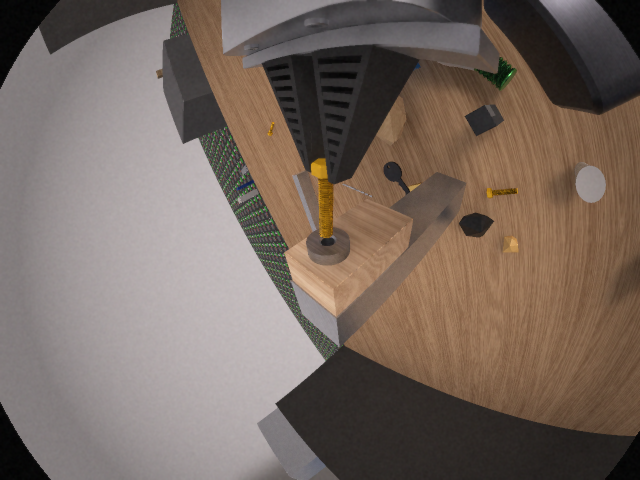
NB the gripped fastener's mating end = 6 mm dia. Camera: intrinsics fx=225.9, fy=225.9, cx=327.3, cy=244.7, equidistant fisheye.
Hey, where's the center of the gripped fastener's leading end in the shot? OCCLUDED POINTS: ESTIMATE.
(326, 234)
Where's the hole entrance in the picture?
(327, 240)
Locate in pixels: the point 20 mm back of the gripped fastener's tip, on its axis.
(326, 193)
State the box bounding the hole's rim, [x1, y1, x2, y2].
[320, 235, 334, 244]
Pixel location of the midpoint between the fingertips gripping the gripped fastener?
(327, 173)
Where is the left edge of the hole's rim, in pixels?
(320, 241)
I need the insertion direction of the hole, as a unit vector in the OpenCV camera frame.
[0.09, 0.74, 0.66]
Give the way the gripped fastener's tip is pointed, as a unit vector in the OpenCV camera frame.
[0.00, 0.77, 0.64]
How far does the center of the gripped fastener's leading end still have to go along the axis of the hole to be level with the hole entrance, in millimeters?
5.6 mm
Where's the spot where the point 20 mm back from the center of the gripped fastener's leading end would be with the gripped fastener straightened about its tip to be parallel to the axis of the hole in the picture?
(321, 194)
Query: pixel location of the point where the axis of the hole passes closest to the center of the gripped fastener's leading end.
(326, 230)
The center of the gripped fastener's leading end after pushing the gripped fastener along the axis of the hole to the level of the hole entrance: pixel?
(327, 244)
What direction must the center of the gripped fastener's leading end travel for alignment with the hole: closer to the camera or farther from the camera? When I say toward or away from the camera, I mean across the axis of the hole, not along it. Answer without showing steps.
farther
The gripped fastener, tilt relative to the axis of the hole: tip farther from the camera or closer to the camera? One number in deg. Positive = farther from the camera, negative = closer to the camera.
-2
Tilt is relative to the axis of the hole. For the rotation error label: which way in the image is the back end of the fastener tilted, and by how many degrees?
Right, 5°
